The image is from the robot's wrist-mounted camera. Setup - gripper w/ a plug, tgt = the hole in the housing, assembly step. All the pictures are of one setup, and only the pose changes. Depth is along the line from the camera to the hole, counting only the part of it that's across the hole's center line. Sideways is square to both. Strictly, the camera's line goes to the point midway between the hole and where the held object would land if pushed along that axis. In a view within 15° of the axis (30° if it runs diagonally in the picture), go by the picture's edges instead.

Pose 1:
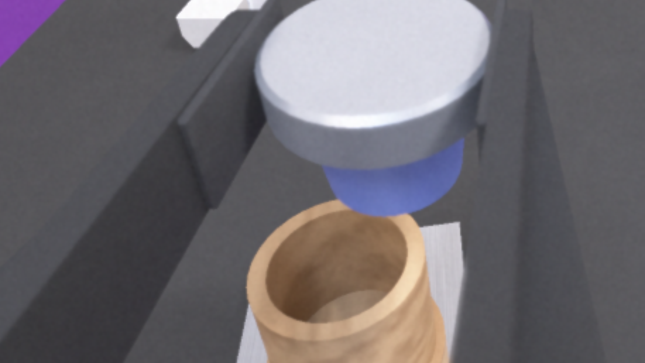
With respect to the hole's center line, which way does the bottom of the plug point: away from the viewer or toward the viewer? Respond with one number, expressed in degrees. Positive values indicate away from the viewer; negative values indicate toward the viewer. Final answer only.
2.0
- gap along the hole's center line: 25 mm

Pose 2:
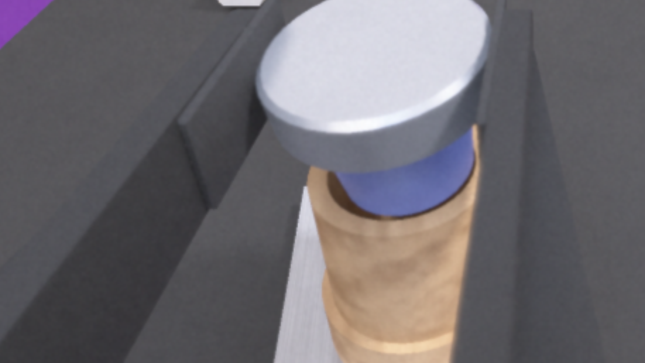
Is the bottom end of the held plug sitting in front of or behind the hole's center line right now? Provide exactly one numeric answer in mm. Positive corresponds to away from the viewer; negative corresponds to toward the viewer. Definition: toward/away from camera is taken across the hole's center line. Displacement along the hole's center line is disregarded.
-1
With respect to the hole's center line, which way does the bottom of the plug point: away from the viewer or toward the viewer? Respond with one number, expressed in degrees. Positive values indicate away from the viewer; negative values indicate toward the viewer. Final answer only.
3.8
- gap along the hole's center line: 2 mm
